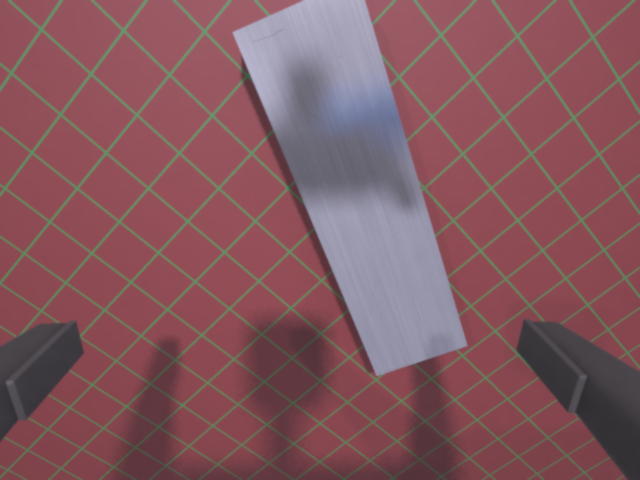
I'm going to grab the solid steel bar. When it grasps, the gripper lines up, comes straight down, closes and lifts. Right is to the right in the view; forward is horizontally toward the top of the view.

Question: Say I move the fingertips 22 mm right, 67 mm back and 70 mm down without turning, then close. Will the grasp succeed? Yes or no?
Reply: No

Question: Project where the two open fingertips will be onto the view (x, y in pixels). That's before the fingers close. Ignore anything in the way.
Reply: [245, 366] and [460, 364]

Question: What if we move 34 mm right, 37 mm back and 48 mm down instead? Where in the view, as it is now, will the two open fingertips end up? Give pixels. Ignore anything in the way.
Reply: [262, 342] and [521, 340]

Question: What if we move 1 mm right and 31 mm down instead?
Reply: [140, 276] and [470, 276]

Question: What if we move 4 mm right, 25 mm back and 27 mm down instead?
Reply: [160, 350] and [475, 348]

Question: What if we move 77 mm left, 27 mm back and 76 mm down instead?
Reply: [11, 288] and [248, 288]
